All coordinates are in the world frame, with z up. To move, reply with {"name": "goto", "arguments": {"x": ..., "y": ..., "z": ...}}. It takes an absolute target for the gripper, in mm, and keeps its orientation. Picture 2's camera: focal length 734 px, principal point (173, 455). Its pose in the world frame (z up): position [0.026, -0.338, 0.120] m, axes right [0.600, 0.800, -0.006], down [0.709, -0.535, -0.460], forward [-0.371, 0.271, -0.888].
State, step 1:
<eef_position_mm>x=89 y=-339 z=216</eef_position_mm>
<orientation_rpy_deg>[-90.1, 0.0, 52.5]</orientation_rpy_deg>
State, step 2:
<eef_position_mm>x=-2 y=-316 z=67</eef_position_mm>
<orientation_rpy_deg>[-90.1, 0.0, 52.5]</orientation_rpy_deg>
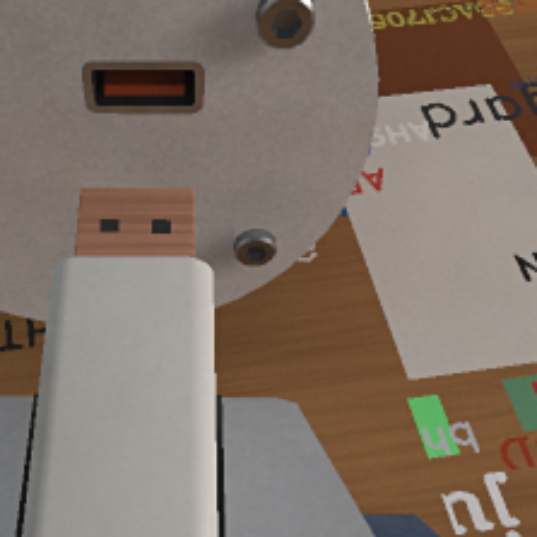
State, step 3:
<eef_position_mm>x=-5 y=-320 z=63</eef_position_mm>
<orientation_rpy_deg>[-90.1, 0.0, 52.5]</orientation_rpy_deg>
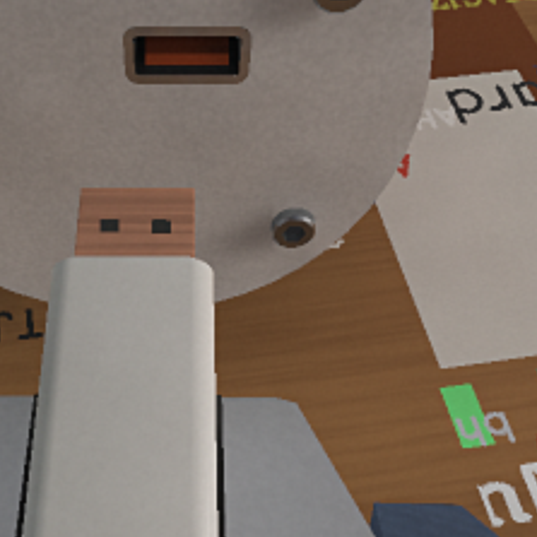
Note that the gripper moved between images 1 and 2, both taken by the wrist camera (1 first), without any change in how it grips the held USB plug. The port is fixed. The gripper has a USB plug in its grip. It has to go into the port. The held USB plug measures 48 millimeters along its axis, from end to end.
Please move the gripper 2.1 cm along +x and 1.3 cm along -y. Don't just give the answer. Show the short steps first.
Now at x=-5 y=-320 z=63
Move by x=21 y=-13 z=0
x: -5 + 21 = 16
y: -320 - 13 = -333
z: 63 + 0 = 63
Final answer: {"name": "goto", "arguments": {"x": 16, "y": -333, "z": 63}}
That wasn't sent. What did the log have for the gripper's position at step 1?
x=89 y=-339 z=216
